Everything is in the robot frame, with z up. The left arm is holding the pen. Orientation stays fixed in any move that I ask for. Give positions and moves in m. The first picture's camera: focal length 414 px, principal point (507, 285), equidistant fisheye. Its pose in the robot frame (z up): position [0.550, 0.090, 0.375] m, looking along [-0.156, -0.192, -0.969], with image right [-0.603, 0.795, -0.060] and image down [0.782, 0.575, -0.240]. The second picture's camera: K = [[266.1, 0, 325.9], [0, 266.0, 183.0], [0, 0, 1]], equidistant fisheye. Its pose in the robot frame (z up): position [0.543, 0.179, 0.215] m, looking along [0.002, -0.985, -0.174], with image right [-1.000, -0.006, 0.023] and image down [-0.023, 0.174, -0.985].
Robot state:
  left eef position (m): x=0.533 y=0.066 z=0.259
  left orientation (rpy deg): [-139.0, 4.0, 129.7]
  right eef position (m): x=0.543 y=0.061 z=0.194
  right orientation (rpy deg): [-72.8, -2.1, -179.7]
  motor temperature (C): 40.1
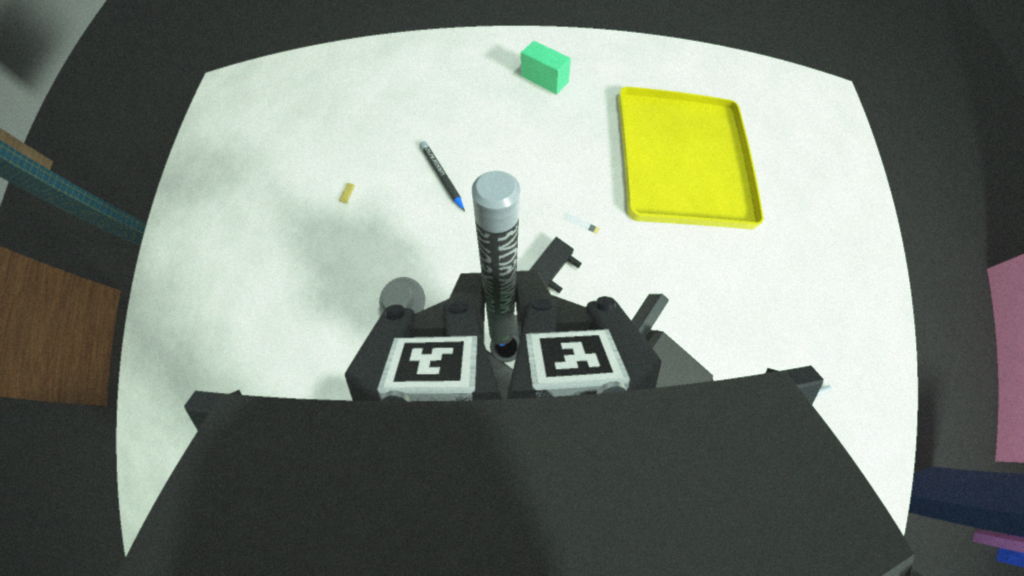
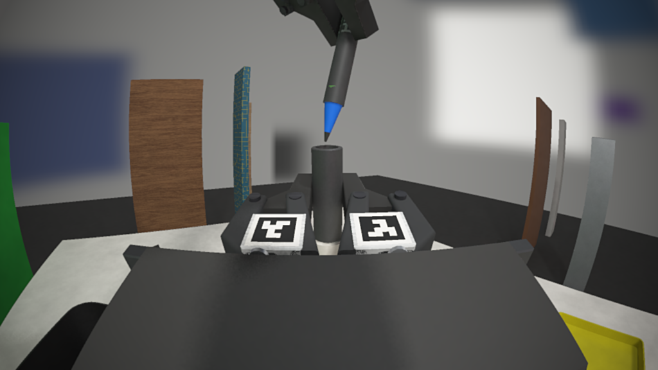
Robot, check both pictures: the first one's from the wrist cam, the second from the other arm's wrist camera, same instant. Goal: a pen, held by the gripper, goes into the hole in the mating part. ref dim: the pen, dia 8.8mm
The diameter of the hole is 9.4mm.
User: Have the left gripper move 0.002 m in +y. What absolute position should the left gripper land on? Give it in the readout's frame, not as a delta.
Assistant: x=0.533 y=0.068 z=0.259

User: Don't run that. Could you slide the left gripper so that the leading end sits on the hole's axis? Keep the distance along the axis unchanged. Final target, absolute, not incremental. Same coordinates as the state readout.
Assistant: x=0.532 y=0.068 z=0.259
